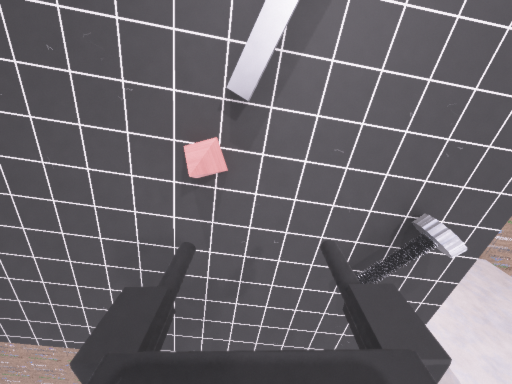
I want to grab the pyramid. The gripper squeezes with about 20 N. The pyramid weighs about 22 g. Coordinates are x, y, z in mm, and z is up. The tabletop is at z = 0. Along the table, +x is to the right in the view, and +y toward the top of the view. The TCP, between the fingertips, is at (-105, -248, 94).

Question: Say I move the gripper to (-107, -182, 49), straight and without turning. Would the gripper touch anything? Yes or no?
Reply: No
